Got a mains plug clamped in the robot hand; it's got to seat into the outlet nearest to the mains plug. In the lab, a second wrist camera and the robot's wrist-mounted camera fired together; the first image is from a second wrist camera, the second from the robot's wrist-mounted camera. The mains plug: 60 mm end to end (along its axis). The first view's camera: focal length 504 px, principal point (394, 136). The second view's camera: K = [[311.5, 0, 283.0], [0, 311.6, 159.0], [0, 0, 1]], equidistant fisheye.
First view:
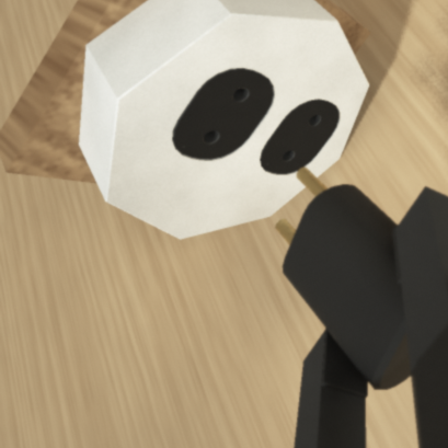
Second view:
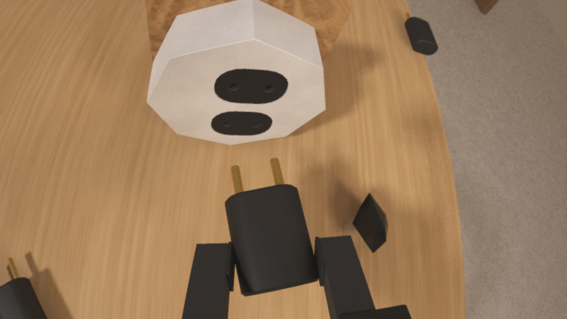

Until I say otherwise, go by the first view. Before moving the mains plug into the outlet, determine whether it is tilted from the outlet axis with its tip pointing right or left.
left
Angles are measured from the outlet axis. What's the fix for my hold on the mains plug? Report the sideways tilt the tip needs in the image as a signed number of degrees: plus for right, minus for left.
4°
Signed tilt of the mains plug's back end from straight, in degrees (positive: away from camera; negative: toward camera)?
-6°
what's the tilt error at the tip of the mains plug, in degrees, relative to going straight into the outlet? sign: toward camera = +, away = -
-6°
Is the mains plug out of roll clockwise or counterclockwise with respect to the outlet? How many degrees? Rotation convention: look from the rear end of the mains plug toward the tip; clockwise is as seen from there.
counterclockwise, 13°
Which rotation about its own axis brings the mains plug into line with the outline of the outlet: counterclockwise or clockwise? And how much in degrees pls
clockwise, 13°
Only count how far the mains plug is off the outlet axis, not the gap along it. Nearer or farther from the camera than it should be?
farther
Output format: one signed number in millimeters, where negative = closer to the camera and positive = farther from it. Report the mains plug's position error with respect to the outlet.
2
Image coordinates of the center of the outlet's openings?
(226, 116)
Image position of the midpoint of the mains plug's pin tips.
(290, 198)
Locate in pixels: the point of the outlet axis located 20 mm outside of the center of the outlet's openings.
(252, 152)
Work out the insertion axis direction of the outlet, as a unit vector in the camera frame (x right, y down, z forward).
[-0.61, -0.60, 0.51]
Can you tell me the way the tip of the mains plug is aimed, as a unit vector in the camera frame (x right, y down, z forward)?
[-0.64, -0.50, 0.58]
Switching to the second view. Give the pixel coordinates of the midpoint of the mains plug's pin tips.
(254, 163)
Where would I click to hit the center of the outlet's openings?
(251, 88)
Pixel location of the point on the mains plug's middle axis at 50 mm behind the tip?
(276, 267)
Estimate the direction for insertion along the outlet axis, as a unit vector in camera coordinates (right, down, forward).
[-0.09, -0.92, 0.38]
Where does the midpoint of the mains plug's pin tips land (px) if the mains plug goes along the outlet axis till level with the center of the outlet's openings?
(250, 90)
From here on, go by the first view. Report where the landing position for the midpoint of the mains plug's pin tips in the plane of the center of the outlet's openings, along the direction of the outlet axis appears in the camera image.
(230, 118)
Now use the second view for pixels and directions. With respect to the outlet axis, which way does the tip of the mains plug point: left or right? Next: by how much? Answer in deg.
left, 7°
